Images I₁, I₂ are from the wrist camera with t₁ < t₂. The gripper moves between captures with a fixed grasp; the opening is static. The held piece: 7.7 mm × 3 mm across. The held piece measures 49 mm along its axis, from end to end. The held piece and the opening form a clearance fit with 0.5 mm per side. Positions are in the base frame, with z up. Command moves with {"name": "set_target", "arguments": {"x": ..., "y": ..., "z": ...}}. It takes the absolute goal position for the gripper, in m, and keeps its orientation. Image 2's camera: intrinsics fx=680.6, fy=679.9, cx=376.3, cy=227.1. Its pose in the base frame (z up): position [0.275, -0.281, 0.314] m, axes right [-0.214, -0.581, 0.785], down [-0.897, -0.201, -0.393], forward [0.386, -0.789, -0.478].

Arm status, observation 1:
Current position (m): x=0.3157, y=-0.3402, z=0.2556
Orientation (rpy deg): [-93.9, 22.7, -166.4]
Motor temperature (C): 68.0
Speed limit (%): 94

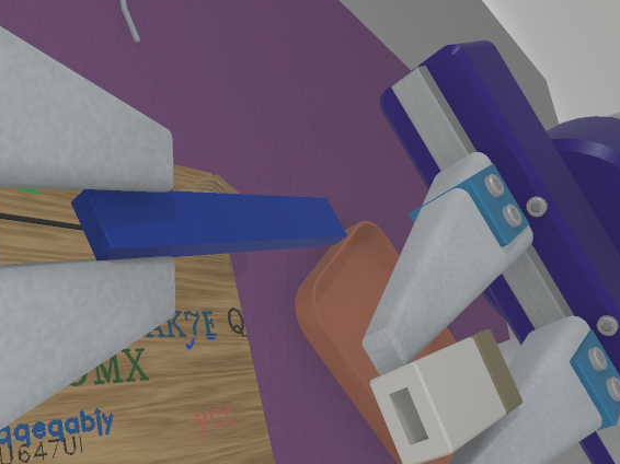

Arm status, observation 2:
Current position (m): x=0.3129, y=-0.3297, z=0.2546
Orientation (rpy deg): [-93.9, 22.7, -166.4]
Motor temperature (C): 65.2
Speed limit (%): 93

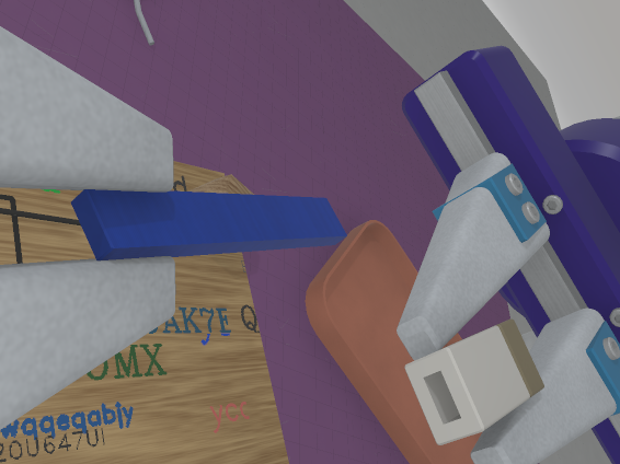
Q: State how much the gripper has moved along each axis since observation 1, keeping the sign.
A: x=-0.0028, y=0.0105, z=-0.0010
